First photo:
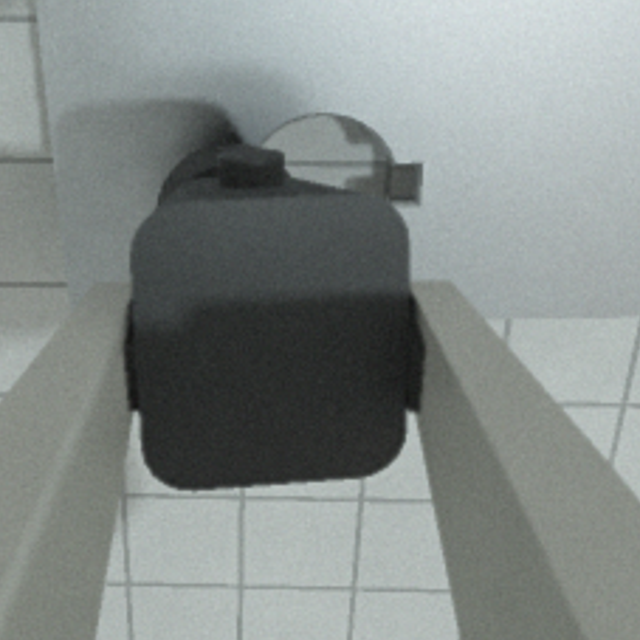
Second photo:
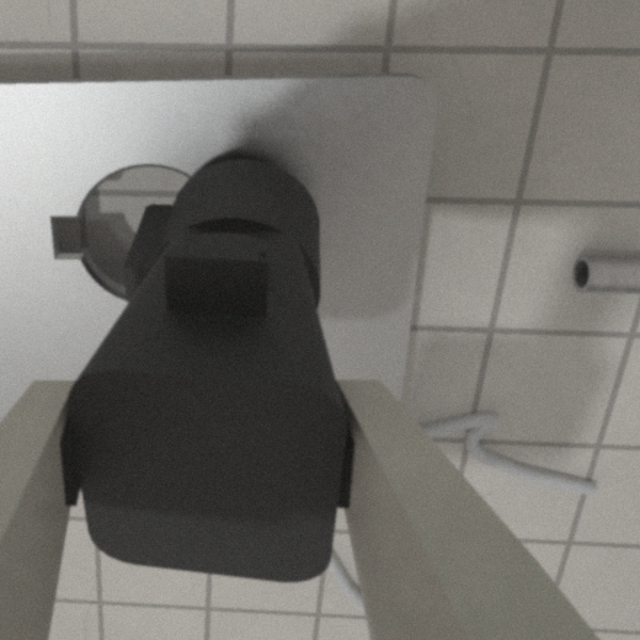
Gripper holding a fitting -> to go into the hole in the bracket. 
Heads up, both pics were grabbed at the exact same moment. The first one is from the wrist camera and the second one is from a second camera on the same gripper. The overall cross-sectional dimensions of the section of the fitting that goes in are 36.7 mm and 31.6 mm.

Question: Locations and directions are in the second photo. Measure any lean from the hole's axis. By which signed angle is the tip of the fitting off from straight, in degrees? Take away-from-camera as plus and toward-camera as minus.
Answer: -10°

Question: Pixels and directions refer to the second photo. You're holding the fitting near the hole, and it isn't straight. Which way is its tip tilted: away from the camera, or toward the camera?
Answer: toward

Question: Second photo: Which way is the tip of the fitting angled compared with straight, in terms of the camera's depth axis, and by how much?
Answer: Toward the camera, 10°

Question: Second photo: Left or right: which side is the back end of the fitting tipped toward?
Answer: Left

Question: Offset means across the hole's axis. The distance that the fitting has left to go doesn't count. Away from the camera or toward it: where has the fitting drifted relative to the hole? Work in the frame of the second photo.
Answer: Toward it

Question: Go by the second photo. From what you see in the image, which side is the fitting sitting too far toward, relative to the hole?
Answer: The right

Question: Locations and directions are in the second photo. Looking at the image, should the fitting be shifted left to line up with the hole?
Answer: Yes

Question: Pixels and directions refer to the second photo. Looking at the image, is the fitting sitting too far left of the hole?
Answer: No
